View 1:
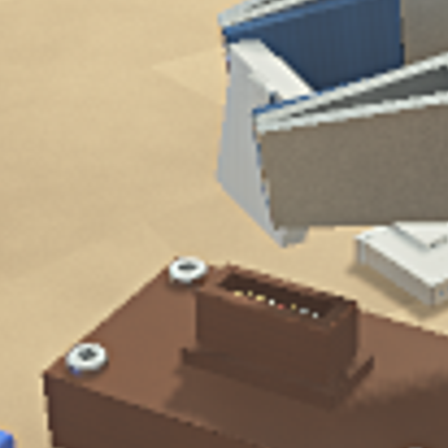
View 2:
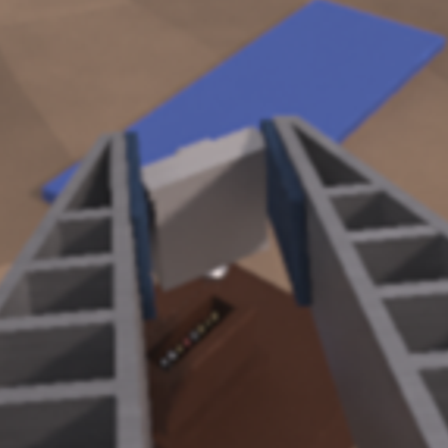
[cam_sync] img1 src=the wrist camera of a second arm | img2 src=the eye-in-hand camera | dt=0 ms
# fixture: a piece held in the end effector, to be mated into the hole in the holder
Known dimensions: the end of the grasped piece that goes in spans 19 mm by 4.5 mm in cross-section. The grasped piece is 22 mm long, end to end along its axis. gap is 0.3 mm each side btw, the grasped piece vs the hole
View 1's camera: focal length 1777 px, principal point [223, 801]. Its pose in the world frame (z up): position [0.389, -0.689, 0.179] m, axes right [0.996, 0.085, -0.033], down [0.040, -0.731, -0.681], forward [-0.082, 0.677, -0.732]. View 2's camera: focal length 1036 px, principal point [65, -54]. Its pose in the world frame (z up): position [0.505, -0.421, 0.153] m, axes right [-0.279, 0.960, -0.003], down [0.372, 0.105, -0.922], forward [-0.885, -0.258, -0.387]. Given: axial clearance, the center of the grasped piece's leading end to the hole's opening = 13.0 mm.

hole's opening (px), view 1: [276, 295]
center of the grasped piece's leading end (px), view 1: [259, 212]
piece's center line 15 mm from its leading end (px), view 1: [273, 123]
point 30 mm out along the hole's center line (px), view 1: [273, 112]
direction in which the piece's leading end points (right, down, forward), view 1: [-0.12, 0.61, 0.78]
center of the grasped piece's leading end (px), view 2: [210, 261]
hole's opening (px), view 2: [190, 331]
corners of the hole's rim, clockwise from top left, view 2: [141, 356], [212, 294], [237, 308], [166, 372]
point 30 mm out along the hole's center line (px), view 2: [199, 180]
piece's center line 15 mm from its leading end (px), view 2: [205, 193]
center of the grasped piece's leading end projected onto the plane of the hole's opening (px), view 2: [206, 323]
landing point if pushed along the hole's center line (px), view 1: [261, 287]
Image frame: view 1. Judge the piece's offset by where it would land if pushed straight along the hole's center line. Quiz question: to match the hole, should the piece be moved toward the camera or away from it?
Toward it
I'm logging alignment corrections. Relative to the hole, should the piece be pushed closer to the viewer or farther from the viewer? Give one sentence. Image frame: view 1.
It should be pushed closer to the viewer.
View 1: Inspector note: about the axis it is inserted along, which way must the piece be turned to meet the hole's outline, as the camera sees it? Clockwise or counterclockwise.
counterclockwise
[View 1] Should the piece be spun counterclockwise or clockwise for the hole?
Counterclockwise
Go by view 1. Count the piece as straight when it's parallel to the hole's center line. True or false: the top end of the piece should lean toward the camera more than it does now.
False
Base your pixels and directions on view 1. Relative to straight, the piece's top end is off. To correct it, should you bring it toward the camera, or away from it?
away
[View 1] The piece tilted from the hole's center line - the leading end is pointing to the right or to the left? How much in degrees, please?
9° left
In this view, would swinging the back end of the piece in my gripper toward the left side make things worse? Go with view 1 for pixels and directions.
No
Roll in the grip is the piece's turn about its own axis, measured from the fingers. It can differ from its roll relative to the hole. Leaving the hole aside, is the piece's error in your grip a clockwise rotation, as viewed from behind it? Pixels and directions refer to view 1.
No
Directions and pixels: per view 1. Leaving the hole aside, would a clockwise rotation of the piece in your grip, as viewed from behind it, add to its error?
No
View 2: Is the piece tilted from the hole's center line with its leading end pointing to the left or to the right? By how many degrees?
5° right
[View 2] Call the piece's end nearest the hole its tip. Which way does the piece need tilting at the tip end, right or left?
Left
